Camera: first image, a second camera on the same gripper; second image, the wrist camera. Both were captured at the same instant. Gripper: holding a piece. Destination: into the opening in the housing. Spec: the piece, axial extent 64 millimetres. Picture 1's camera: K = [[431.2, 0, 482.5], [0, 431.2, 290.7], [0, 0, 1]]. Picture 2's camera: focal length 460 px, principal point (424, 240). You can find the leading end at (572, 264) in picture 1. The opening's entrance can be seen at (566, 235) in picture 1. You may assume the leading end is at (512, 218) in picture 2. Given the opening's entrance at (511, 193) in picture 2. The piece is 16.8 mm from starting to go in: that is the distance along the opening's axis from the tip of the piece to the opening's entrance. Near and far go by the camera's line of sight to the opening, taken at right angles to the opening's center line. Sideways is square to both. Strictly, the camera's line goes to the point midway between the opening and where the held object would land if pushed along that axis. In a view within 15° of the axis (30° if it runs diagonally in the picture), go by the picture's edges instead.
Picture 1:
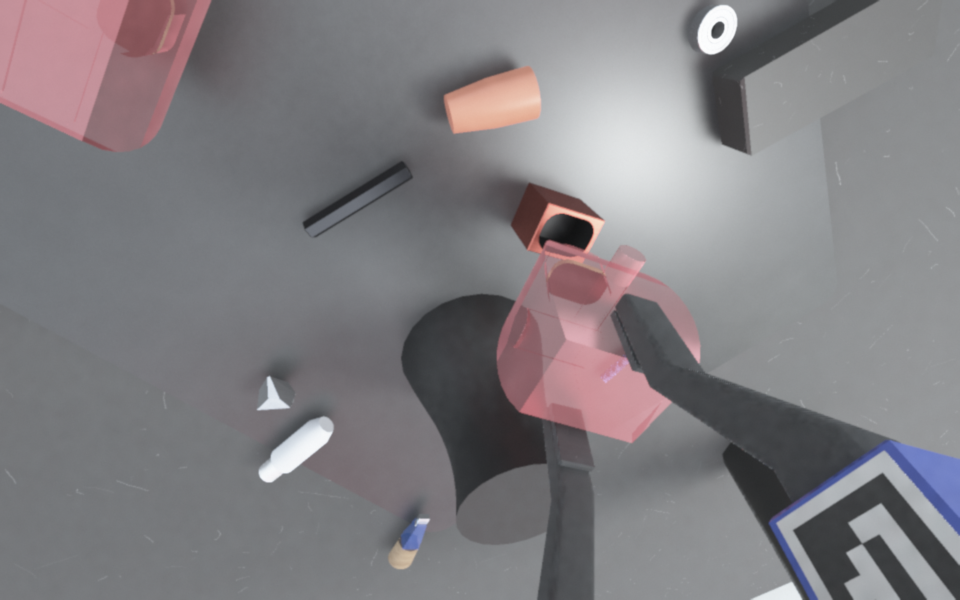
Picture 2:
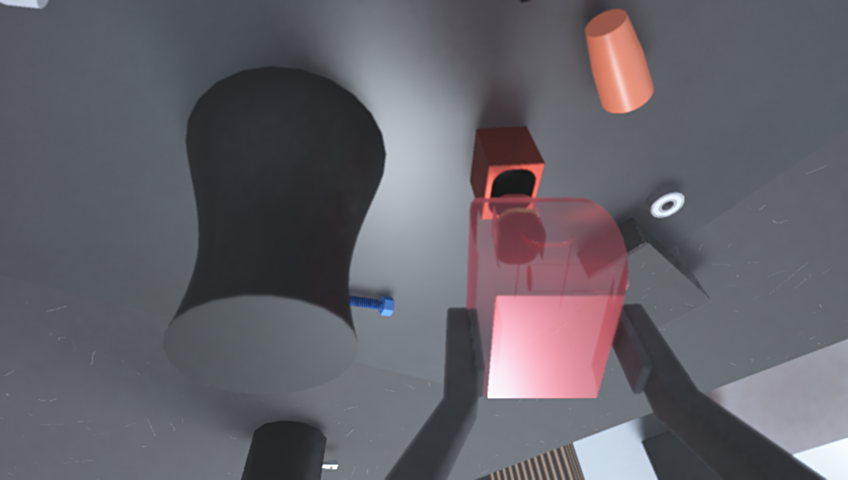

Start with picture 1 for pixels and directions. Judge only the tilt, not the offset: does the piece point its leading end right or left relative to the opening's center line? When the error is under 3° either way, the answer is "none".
right

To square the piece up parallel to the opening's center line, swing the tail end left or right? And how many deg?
14° right

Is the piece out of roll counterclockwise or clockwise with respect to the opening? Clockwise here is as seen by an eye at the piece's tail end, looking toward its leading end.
counterclockwise

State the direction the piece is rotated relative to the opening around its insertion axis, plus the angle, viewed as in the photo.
counterclockwise, 2°

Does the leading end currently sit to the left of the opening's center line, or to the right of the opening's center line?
left

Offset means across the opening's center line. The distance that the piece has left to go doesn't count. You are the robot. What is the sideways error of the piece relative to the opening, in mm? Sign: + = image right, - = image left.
-5.3 mm
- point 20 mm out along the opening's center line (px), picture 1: (587, 259)
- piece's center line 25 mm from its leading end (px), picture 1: (581, 304)
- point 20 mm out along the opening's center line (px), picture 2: (525, 229)
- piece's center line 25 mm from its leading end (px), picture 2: (523, 259)
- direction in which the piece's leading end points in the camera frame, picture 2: [0.02, -0.54, 0.84]
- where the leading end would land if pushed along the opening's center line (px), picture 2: (501, 188)
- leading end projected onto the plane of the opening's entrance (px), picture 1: (556, 244)
